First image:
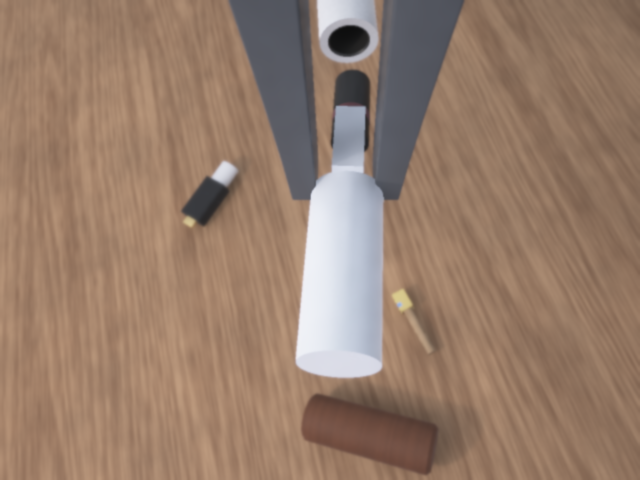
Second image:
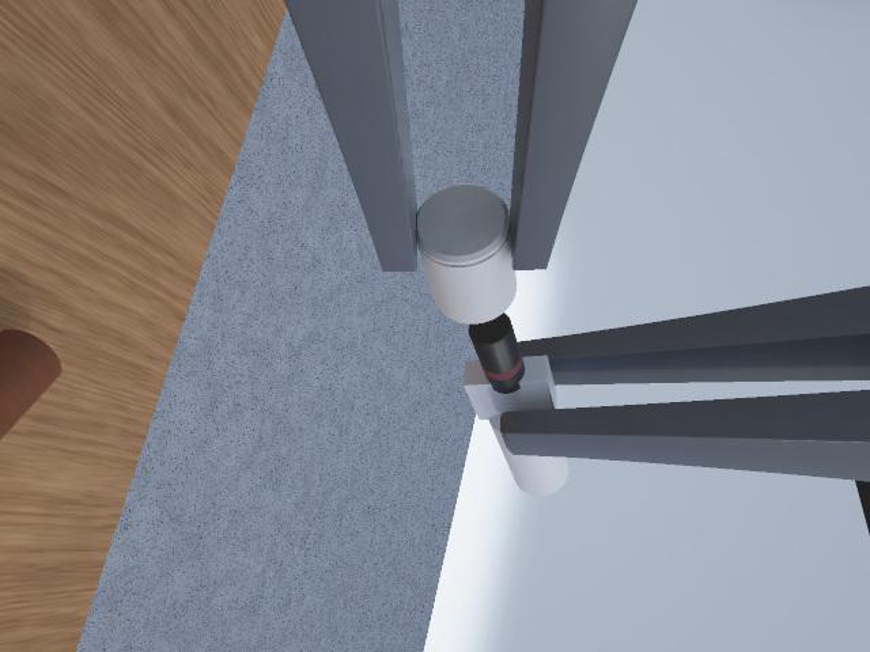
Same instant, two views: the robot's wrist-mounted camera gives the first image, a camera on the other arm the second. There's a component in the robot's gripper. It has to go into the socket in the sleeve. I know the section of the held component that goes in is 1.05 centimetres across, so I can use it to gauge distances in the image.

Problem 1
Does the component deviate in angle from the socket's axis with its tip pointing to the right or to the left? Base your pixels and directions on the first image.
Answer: right
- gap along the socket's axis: 17.7 mm
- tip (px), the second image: [489, 326]
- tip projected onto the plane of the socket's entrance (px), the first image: [349, 37]
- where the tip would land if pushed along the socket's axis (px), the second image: [482, 286]
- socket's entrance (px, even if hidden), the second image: [474, 287]

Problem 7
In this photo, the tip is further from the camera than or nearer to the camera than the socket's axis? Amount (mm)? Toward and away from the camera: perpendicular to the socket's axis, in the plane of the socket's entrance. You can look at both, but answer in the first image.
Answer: nearer, 1.6 mm
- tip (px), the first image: [352, 82]

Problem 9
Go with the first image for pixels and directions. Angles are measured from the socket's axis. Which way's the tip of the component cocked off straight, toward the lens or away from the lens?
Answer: Away
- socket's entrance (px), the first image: [348, 41]
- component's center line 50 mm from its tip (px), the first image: [345, 226]
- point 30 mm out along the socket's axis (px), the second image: [487, 349]
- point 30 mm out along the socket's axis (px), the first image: [355, 120]
